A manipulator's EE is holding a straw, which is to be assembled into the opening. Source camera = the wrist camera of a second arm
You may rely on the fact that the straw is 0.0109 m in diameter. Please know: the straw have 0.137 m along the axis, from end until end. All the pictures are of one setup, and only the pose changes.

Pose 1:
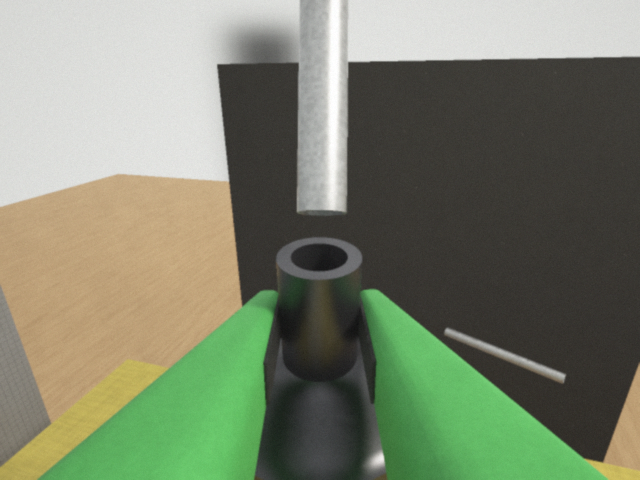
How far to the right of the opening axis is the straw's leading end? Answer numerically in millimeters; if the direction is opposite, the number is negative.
1

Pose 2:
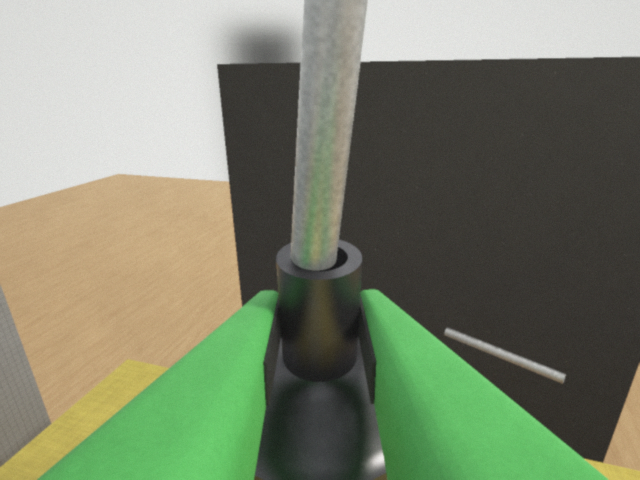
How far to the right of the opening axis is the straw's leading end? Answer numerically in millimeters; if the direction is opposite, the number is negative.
-1

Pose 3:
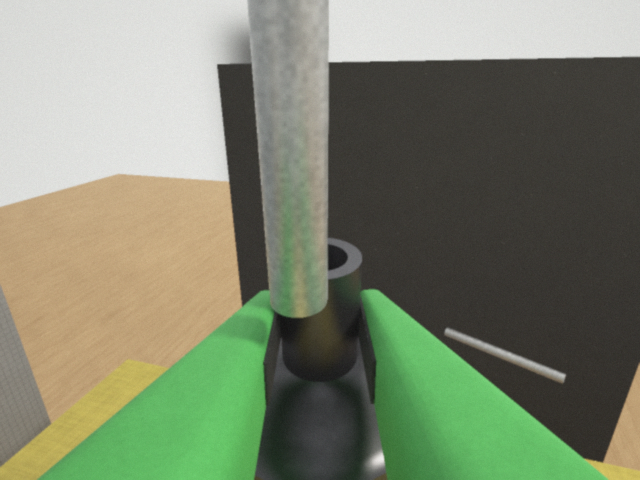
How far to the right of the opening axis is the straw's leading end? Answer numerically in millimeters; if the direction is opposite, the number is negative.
-5
